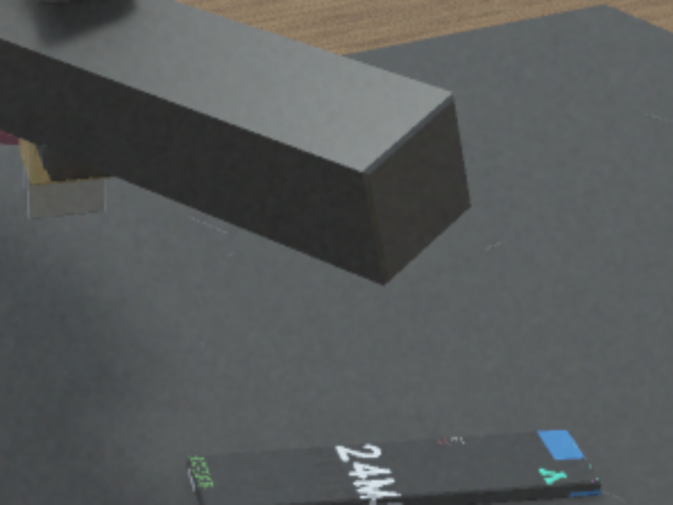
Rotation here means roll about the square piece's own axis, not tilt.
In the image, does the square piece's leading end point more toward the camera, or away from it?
Toward
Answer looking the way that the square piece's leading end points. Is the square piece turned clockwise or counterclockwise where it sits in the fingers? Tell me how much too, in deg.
15 deg clockwise
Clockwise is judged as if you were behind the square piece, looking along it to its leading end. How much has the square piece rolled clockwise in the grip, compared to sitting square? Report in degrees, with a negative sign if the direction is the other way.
15
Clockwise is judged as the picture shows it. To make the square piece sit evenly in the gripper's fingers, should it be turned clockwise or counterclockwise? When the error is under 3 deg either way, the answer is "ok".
Clockwise
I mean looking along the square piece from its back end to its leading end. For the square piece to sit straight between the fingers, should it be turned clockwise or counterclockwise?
Counterclockwise
